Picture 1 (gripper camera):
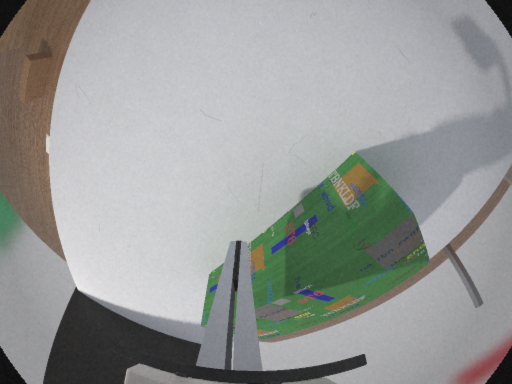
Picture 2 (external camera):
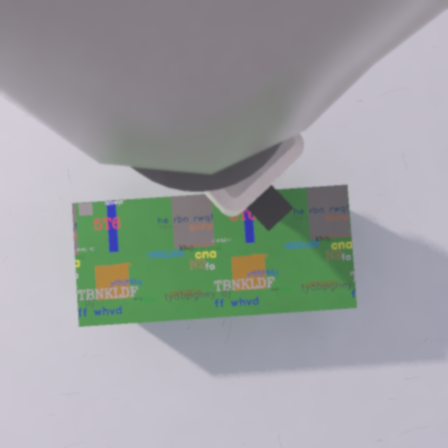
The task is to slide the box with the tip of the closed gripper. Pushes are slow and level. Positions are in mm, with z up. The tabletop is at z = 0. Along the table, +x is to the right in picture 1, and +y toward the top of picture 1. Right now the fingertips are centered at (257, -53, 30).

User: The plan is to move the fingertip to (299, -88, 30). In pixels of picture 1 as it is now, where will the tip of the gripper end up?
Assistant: (296, 273)

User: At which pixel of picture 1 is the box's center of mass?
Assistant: (302, 278)

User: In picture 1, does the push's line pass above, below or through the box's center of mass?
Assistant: Through it

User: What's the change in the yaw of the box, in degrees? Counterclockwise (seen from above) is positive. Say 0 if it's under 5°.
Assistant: 0
